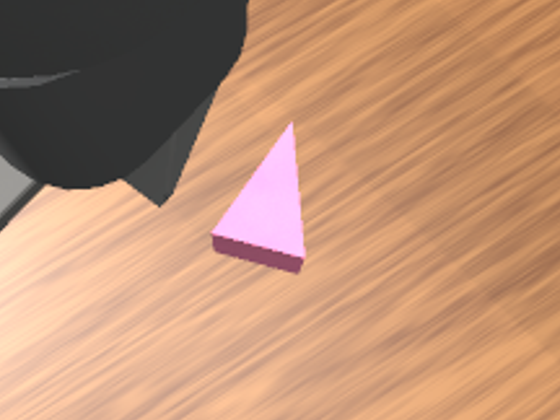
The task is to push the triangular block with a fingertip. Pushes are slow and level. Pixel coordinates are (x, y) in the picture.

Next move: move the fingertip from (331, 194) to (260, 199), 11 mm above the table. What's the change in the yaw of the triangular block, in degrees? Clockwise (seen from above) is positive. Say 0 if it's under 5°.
-45
